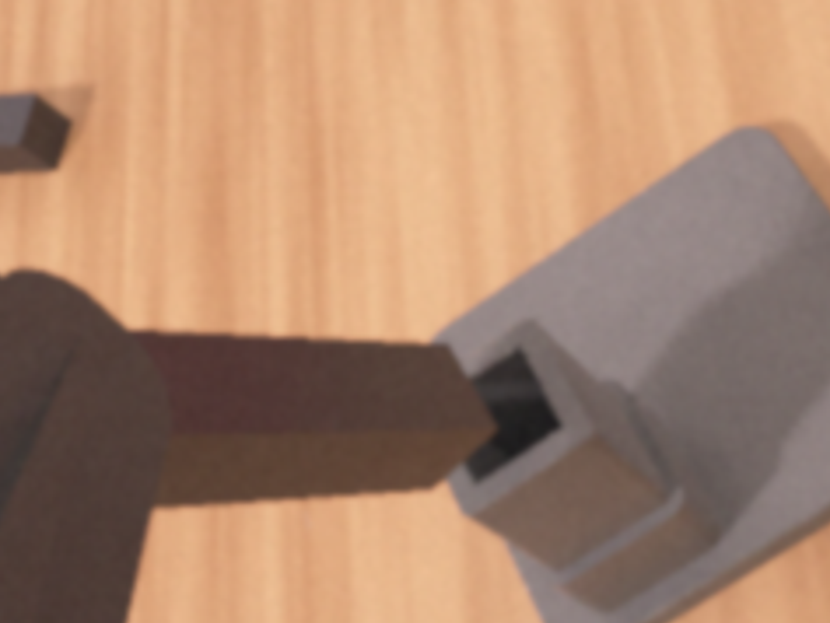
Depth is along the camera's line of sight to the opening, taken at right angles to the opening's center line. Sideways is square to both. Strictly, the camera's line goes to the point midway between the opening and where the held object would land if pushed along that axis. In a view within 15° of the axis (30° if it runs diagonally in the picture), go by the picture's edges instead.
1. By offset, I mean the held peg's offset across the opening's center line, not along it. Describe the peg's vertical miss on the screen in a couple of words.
Too far down

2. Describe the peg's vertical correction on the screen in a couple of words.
Move it up

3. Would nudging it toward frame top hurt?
No

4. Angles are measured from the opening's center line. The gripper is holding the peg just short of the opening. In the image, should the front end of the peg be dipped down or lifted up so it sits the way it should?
down

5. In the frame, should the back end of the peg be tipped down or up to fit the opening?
up
